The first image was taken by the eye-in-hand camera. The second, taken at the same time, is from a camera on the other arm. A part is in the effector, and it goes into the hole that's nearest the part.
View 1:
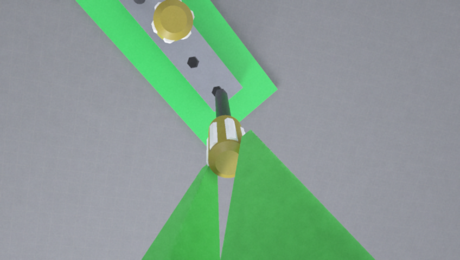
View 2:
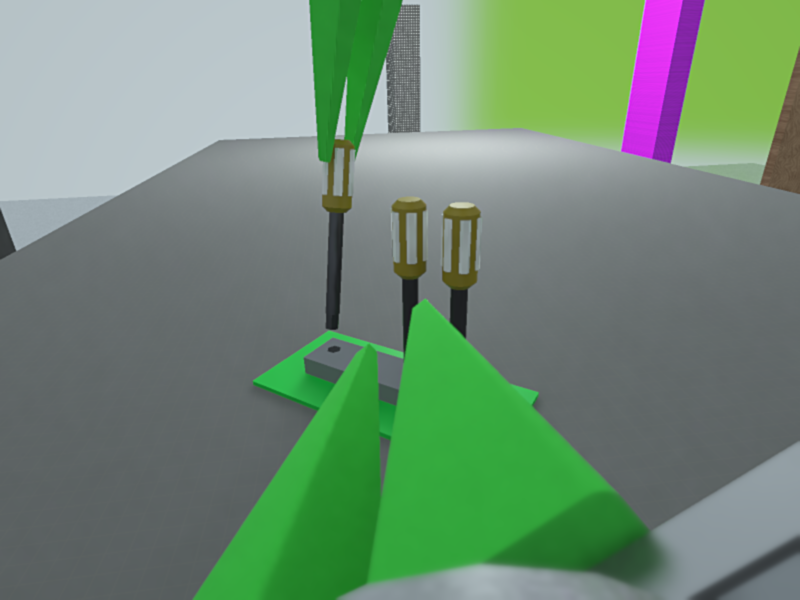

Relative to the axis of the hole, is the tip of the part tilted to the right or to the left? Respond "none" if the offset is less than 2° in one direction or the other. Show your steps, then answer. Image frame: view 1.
Tip at (221, 94)
50 mm back along its center line: (223, 115)
If it were straight, that would be at (236, 104)
The difference has a component of 12.3 px to the left
At about 1.67 px/mm, that's 12.3 / 1.67 = 7.4 mm
Its rear end leans asin(7.4 / 50) = 9° that way, so its tip points to the right
=> right
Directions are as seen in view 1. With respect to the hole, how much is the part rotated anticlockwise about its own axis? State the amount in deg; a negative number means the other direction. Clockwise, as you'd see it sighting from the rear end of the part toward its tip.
2
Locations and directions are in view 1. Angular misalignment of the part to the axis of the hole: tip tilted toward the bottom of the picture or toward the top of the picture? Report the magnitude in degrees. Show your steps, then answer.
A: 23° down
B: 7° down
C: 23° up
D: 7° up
Tip at (221, 94)
50 mm back along its center line: (223, 115)
If it were straight, that would be at (236, 104)
The difference has a component of 10.9 px toward the bottom of the picture
At about 1.68 px/mm, that's 10.9 / 1.68 = 6.5 mm
Its rear end leans asin(6.5 / 50) = 7° that way, so its tip points toward the top of the picture
=> D
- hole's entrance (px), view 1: (217, 91)
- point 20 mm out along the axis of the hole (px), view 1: (222, 94)
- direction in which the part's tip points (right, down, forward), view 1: [-0.05, -0.35, 0.93]
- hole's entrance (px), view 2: (334, 349)
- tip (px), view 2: (332, 328)
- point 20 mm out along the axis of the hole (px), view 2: (331, 321)
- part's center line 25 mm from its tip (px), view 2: (333, 289)
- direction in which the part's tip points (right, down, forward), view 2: [-0.07, 0.96, 0.25]
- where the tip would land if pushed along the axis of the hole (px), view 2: (334, 349)
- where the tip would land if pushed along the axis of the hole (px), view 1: (217, 91)
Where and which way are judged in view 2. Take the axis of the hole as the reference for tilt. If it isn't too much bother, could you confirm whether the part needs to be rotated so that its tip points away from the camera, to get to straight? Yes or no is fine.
Yes
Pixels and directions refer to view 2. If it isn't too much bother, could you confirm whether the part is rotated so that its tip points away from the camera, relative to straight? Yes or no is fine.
No
